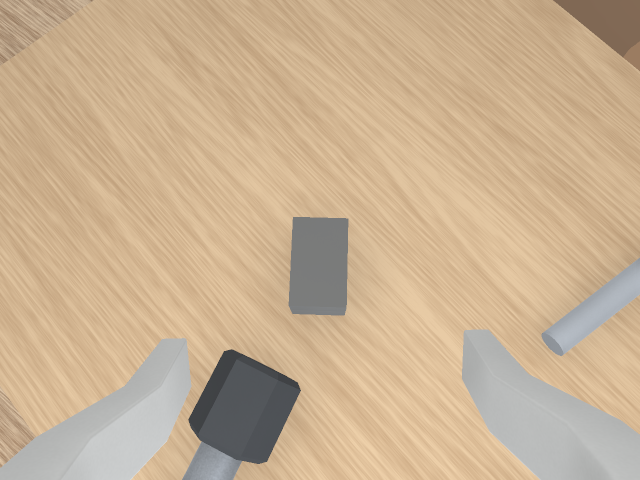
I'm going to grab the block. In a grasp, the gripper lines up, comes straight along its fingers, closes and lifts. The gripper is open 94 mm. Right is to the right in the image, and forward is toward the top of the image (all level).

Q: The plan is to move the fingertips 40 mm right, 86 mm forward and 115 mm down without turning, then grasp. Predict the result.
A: A finger hits the block on the way in.

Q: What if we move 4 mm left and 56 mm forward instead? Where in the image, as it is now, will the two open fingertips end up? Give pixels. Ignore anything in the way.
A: [188, 209] and [441, 201]

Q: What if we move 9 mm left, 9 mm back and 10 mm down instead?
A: [169, 390] and [432, 383]
